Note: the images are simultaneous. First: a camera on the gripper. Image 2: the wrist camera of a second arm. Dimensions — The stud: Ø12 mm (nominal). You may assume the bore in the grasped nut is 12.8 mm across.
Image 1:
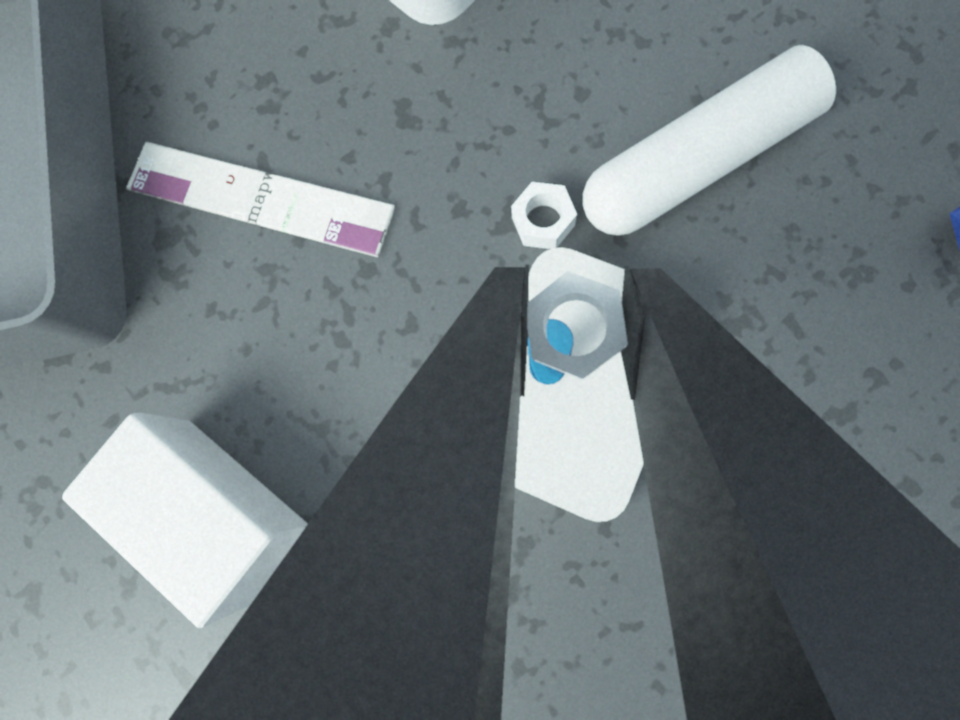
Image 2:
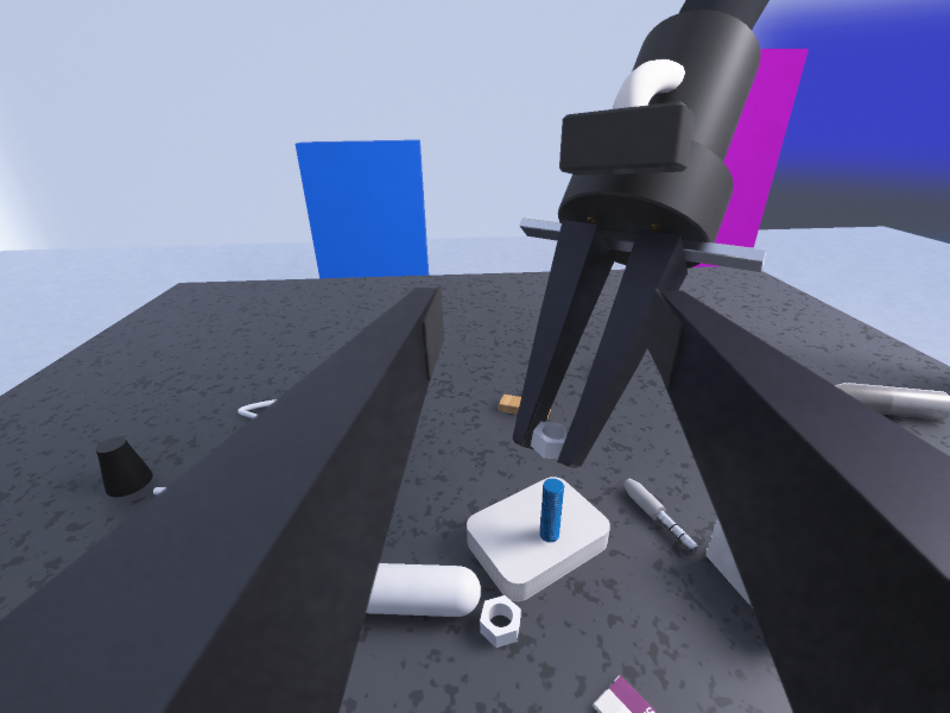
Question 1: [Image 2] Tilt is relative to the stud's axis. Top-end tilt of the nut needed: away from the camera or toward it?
The top end needs tilting 5° toward the camera.

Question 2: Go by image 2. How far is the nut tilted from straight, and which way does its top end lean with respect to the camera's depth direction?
5 degrees, top end away from the camera

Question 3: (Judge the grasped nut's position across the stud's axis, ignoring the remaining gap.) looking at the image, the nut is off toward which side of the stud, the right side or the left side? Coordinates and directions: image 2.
the left side

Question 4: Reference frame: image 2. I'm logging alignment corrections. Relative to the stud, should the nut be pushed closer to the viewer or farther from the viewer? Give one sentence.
It should be pushed closer to the viewer.

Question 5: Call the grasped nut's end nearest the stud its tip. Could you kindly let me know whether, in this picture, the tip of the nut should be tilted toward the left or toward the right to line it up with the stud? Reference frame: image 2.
The tip should be tilted toward the right.

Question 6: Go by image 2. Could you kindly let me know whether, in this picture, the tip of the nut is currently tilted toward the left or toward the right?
The tip is tilted toward the left.

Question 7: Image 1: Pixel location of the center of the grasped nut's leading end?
(575, 329)

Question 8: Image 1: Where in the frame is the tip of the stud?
(550, 340)

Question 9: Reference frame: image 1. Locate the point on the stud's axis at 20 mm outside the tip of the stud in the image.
(552, 321)

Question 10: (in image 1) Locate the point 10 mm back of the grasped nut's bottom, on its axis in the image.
(575, 324)

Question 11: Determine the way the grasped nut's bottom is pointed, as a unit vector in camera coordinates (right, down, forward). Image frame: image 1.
[0.16, 0.06, 0.99]

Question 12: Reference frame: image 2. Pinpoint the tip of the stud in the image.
(553, 485)

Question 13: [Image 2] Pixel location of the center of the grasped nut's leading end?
(550, 447)

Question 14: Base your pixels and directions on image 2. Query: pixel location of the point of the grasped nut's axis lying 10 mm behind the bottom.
(554, 432)

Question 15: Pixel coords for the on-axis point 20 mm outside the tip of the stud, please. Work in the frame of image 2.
(556, 457)

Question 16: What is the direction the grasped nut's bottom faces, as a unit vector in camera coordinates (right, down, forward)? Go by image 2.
[-0.12, 0.90, 0.42]

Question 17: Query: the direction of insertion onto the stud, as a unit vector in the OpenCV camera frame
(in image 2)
[0.02, 0.88, 0.47]

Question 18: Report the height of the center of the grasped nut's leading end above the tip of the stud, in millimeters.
22 mm

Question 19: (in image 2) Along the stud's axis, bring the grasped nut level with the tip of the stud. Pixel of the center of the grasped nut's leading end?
(548, 478)

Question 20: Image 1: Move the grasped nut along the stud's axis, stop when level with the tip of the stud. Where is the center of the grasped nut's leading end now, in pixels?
(570, 349)

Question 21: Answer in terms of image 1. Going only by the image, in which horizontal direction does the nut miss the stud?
Rightward

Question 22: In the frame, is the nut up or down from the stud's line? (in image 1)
It's down from the line in the frame.

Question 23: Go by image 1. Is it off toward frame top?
No
